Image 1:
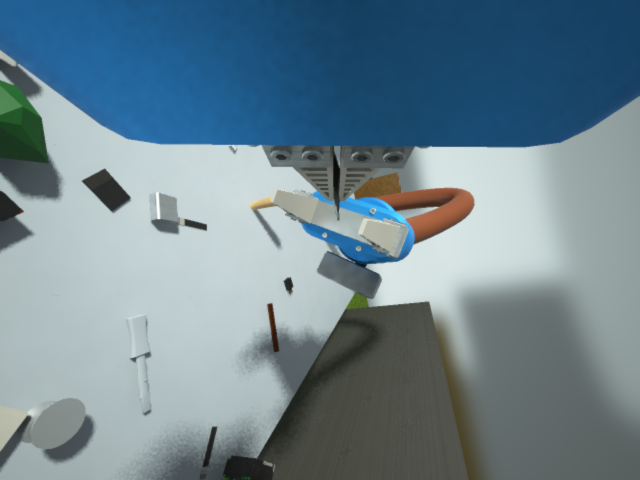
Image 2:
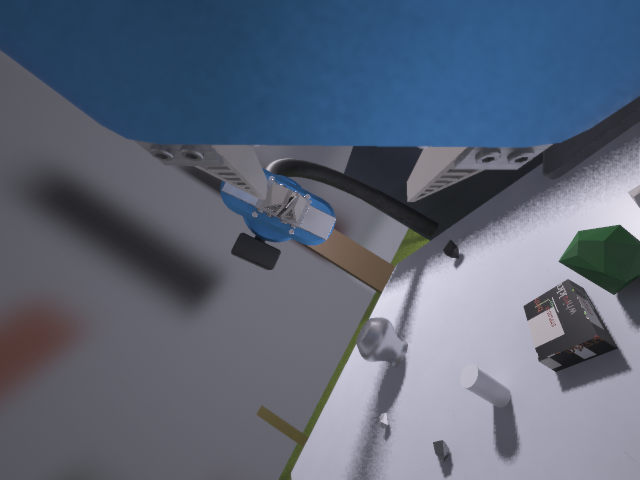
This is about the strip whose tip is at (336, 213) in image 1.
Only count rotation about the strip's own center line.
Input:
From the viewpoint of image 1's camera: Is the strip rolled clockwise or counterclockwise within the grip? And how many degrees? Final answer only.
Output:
15° counterclockwise
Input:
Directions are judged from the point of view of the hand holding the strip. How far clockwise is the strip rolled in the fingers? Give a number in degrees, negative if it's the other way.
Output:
-15
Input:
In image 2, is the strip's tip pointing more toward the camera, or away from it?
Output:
Toward
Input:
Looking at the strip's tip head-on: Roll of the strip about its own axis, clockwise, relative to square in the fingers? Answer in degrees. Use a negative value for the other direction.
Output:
+15
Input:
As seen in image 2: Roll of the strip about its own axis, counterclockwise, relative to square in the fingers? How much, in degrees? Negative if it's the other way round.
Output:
-15
